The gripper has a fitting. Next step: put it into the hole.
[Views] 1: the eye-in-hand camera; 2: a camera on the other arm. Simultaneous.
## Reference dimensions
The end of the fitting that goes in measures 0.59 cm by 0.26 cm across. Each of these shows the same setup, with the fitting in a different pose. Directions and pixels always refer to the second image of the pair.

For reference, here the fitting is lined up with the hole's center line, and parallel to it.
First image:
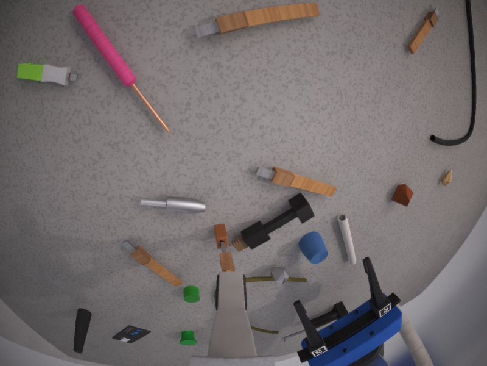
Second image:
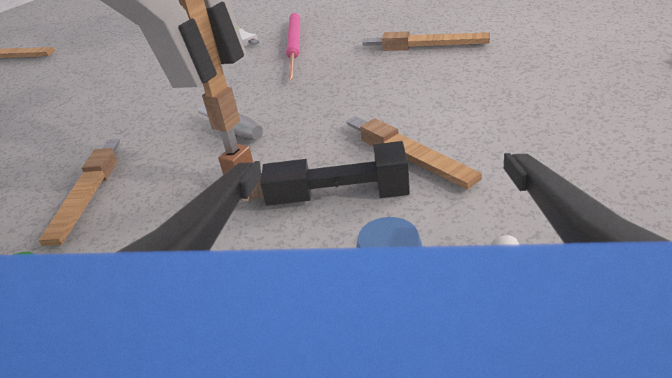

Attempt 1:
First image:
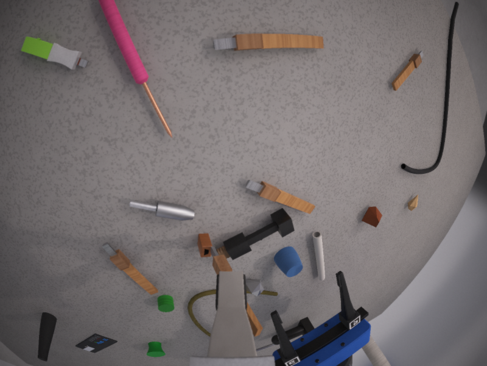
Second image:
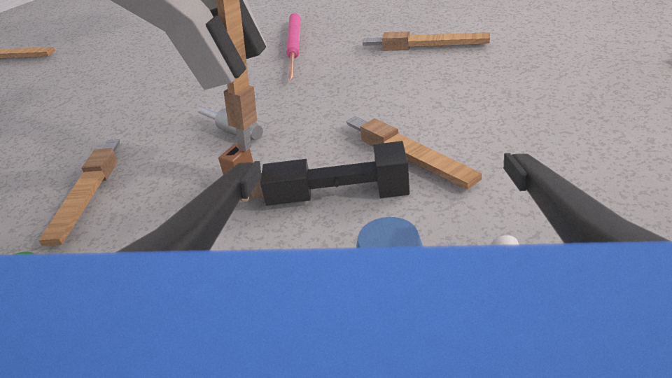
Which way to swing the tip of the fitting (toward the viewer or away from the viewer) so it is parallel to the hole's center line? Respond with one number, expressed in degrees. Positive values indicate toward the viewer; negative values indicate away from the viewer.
+2

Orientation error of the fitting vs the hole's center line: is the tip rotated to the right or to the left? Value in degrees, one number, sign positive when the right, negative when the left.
-7
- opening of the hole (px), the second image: (233, 151)
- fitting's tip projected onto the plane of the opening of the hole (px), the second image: (246, 149)

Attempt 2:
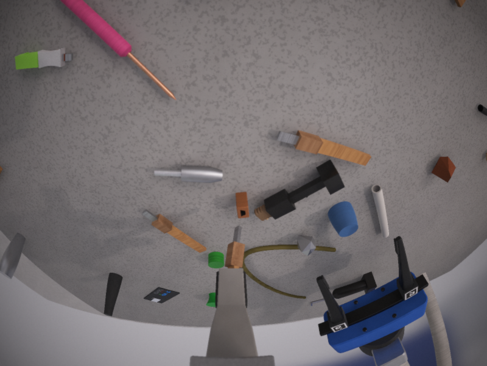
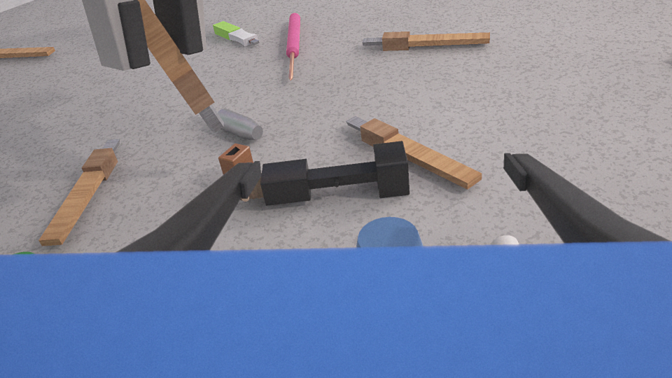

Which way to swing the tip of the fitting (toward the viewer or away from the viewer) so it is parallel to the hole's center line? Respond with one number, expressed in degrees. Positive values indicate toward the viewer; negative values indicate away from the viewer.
0

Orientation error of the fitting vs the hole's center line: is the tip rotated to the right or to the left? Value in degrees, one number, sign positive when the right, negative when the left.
+17

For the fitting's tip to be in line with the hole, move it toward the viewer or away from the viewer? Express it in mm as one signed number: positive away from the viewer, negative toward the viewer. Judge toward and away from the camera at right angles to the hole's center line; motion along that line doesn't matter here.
-2
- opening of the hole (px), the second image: (233, 151)
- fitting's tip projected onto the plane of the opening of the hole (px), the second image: (225, 150)

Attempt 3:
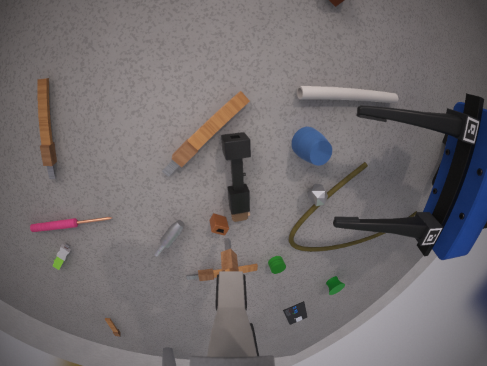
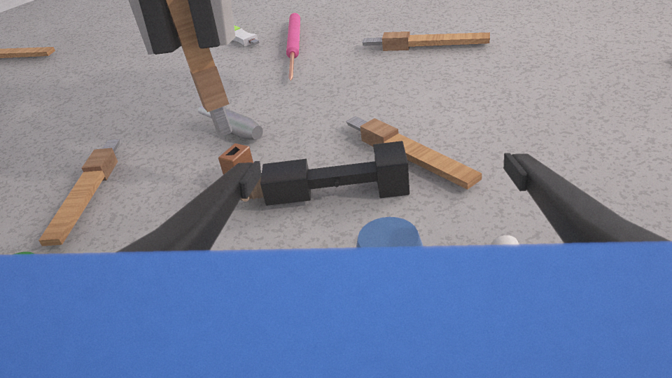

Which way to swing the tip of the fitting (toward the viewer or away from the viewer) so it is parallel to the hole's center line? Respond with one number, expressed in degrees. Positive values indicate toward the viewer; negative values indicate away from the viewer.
-8

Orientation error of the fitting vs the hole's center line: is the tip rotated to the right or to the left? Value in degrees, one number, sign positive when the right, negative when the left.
+4

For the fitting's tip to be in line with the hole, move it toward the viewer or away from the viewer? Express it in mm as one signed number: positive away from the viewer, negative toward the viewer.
+3
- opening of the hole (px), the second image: (233, 151)
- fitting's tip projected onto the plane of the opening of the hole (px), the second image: (232, 156)

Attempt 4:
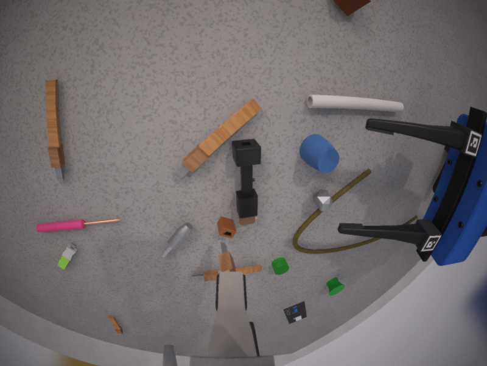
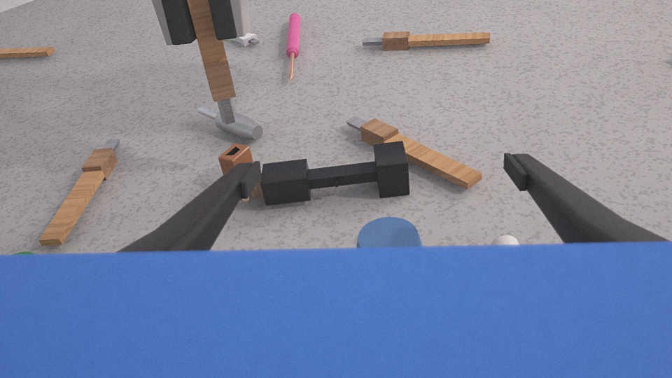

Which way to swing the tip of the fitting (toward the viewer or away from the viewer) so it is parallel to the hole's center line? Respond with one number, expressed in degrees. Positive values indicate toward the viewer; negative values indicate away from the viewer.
-1

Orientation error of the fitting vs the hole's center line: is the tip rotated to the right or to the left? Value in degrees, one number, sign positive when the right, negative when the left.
-1

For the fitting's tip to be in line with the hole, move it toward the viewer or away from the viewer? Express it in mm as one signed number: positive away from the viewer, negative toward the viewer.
-5
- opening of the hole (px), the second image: (233, 151)
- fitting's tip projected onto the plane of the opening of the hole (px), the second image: (236, 144)

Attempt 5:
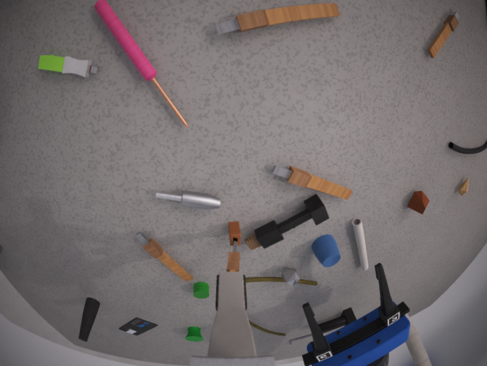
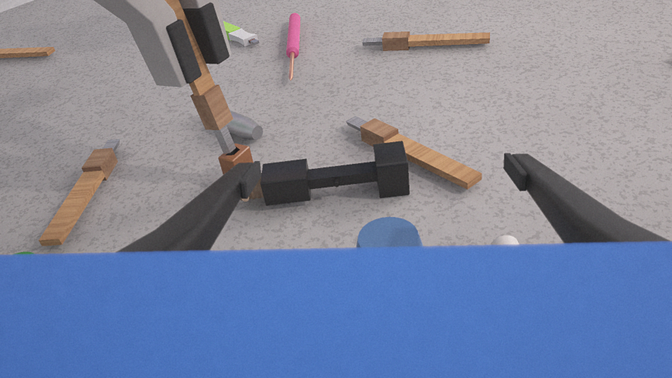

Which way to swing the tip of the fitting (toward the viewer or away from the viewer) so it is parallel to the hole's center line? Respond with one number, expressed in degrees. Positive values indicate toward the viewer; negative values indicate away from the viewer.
-7

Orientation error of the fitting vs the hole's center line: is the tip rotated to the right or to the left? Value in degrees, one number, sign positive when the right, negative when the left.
+7

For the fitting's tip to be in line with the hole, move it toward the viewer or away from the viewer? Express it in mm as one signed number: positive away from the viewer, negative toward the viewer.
+1
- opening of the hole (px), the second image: (233, 151)
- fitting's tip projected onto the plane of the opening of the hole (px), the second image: (231, 153)
